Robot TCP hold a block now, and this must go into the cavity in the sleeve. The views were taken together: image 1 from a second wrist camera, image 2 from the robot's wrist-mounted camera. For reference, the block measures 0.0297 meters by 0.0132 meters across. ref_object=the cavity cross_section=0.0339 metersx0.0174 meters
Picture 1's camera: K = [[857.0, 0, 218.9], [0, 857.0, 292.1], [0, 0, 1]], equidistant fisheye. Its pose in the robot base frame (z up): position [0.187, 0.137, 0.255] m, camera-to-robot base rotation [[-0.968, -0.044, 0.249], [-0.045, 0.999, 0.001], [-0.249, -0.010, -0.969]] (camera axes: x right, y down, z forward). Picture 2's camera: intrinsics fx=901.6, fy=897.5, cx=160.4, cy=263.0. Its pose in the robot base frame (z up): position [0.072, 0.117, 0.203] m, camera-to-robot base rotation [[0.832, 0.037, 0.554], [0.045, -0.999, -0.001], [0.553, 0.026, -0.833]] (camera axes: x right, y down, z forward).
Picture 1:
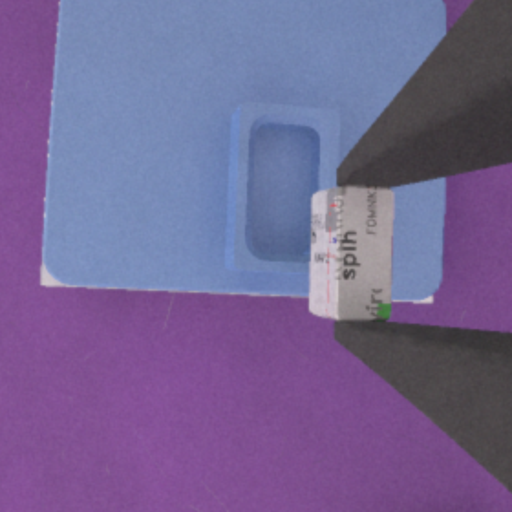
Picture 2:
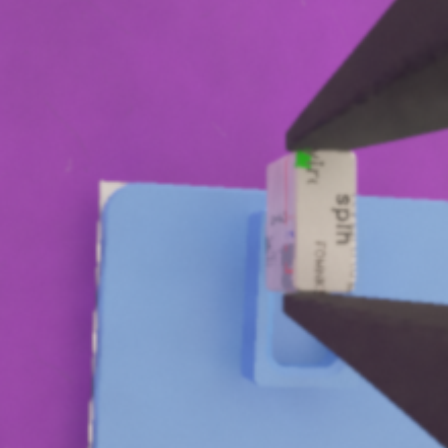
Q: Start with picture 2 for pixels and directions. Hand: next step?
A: Swing the block's back end 2 deg toward the bottom of the picture, pivoting on its leading end. Move the block 17 mm toward the bottom of the picture and 9 mm away from the viewer. Then slide it straight in.
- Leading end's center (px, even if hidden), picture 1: [336, 253]
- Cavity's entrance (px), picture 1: [288, 187]
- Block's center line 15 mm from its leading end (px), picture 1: [356, 253]
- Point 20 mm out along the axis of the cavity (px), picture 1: [309, 178]
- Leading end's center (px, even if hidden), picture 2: [293, 227]
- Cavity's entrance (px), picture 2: [310, 299]
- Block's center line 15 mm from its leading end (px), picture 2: [315, 223]
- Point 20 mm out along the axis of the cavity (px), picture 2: [340, 304]
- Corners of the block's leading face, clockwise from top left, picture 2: [268, 165], [319, 166], [317, 290], [267, 289]
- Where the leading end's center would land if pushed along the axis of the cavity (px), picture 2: [276, 229]
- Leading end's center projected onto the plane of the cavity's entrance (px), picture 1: [320, 255]
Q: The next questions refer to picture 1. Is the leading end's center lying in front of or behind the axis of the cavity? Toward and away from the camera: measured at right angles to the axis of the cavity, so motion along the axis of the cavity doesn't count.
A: Behind
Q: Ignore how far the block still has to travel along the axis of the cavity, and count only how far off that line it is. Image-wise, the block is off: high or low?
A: Low
